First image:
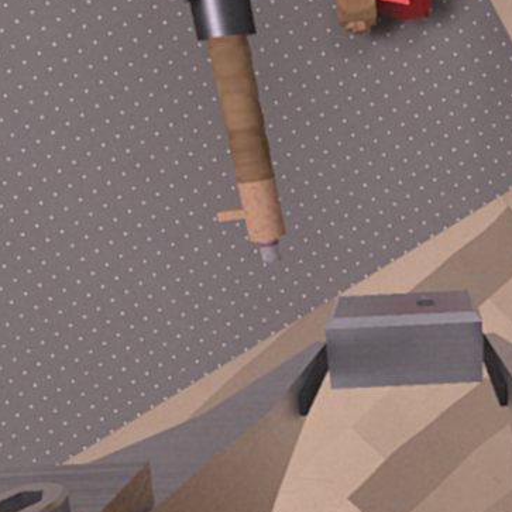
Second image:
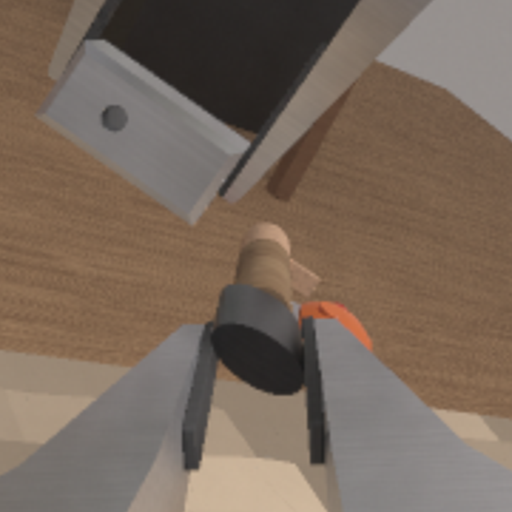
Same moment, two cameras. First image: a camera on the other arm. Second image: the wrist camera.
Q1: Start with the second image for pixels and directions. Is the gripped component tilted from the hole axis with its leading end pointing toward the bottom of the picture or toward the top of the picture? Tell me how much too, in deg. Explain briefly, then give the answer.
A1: Leading end at [265, 239]
50 mm back along its center line: [260, 327]
If it were straight, that would be at [233, 317]
The difference has a component of 10.0 px toward the bottom of the picture
At about 8.31 px/mm, that's 10.0 / 8.31 = 1.2 mm
Its rear end leans asin(1.2 / 50) = 1° that way, so its leading end points toward the top of the picture
Answer: 1° up
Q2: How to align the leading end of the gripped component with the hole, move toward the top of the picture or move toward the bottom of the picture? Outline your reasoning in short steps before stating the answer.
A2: Leading end at [265, 239], hole at [113, 118]
Gap along the axis ≈ 11.8 mm
Pushed straight in, it lands at [270, 227]
Its miss has a component of 108.4 px toward the bottom of the picture
Scale that way ≈ 5.79 px/mm
Offset = 108.4 / 5.79 = 18.7 mm
Answer: up
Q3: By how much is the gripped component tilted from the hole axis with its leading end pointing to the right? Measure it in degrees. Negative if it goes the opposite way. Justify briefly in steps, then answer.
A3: Leading end at [265, 239]
50 mm back along its center line: [260, 327]
If it were straight, that would be at [233, 317]
The difference has a component of 26.2 px to the right
At about 8.51 px/mm, that's 26.2 / 8.51 = 3.1 mm
Its rear end leans asin(3.1 / 50) = 4° that way, so its leading end points to the left
Answer: -4
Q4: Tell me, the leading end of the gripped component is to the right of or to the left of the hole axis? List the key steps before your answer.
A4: Leading end at [265, 239], hole at [113, 118]
Gap along the axis ≈ 11.8 mm
Pushed straight in, it lands at [270, 227]
Its miss has a component of 155.2 px to the right
Scale that way ≈ 5.81 px/mm
Offset = 155.2 / 5.81 = 26.7 mm
Answer: right
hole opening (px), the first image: [425, 302]
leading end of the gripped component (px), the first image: [272, 259]
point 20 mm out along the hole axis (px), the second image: [86, 128]
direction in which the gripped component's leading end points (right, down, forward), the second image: [-0.03, -0.17, 0.99]
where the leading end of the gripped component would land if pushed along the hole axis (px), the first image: [279, 309]
